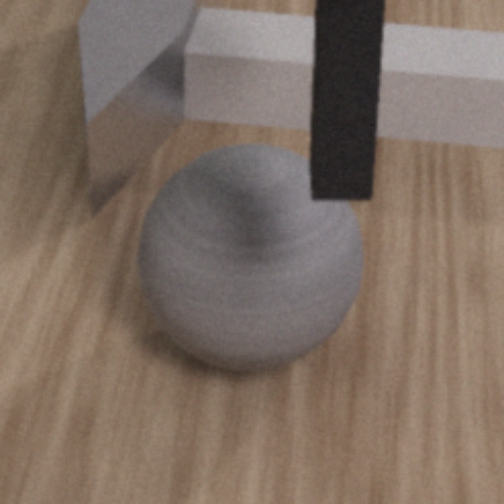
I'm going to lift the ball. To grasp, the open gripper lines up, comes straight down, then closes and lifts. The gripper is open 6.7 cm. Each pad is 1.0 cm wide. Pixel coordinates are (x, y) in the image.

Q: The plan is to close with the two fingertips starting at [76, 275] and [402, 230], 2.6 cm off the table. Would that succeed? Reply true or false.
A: true
